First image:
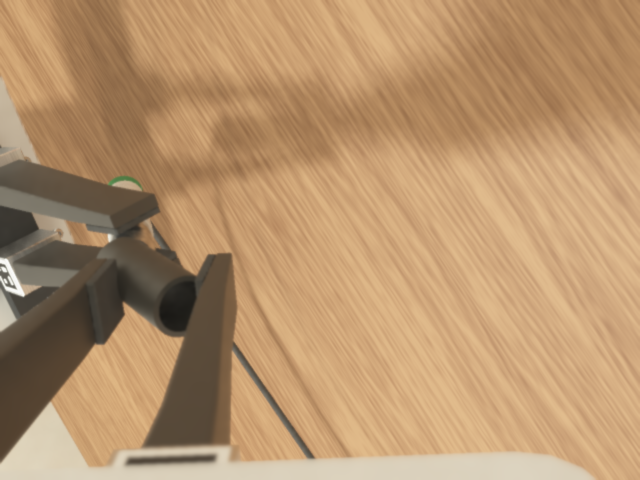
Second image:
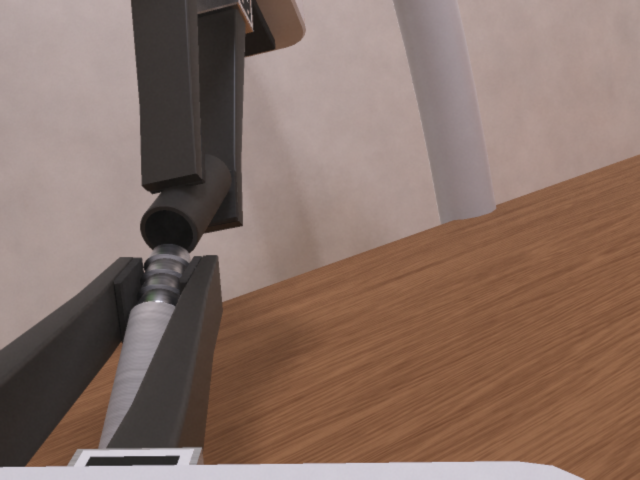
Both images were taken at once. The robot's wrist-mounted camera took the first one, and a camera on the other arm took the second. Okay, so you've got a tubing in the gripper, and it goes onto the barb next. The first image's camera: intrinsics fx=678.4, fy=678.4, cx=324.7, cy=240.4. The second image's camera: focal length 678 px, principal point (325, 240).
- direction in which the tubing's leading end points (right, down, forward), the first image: [-0.63, -0.26, 0.73]
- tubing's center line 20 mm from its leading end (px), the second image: (190, 200)
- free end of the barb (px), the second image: (171, 256)
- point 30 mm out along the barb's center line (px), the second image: (186, 178)
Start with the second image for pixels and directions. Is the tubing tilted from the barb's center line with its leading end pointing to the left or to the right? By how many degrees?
12° left
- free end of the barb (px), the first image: (134, 255)
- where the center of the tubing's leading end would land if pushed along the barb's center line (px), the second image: (165, 247)
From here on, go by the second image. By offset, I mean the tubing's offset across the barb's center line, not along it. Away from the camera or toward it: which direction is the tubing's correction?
Away from the camera.
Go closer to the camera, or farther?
Farther.
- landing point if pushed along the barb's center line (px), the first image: (121, 257)
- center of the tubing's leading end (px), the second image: (168, 232)
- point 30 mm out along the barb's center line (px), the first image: (140, 294)
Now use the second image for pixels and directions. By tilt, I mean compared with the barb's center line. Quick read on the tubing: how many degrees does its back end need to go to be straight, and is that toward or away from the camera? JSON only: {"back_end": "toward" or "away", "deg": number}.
{"back_end": "toward", "deg": 17}
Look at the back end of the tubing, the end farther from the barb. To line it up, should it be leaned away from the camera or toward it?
Toward it
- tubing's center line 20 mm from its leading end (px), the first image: (153, 285)
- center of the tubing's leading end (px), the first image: (122, 263)
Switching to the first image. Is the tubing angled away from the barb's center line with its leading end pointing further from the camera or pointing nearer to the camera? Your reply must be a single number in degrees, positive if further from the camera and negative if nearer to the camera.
-1
